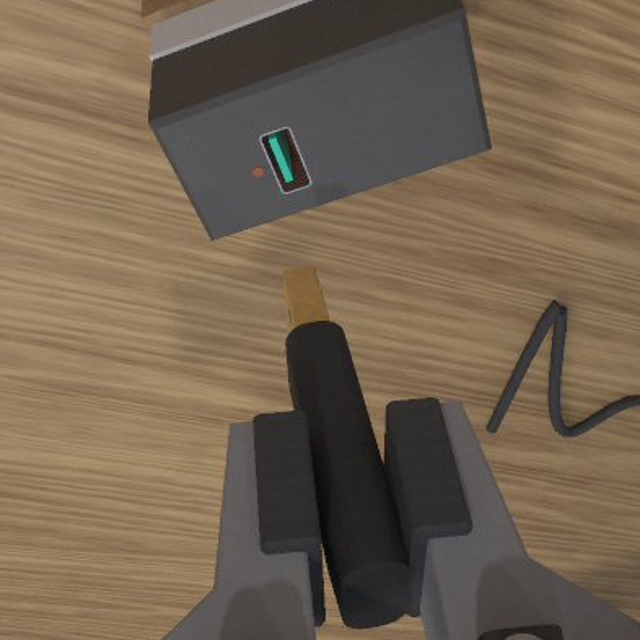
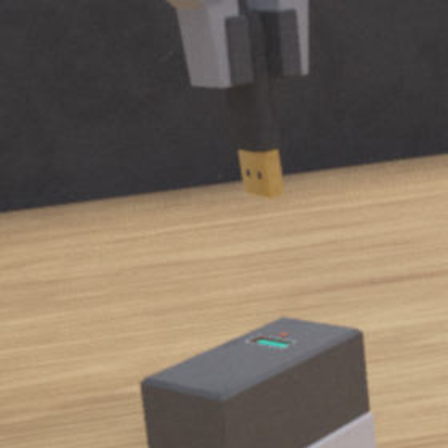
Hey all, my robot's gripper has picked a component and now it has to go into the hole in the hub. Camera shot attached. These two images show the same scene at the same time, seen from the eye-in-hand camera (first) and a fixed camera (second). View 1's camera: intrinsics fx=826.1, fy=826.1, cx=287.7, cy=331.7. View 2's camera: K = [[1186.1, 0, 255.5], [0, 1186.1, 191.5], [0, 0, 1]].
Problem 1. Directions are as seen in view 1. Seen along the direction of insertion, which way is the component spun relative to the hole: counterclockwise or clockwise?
It's spun clockwise.
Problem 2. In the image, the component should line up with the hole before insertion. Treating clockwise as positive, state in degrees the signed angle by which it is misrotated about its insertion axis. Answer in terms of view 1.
+16°
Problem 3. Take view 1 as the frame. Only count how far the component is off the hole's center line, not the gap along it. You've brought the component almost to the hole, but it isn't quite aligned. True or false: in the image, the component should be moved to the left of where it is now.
False
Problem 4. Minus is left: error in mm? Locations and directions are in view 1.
-1 mm
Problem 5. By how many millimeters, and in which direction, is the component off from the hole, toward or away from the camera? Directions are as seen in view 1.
3 mm toward the camera
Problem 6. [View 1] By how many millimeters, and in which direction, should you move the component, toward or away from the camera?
3 mm away from the camera
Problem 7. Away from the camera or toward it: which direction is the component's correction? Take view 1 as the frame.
Away from the camera.
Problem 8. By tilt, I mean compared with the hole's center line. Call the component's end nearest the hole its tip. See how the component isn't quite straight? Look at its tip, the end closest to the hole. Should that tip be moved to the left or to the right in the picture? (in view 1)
Right
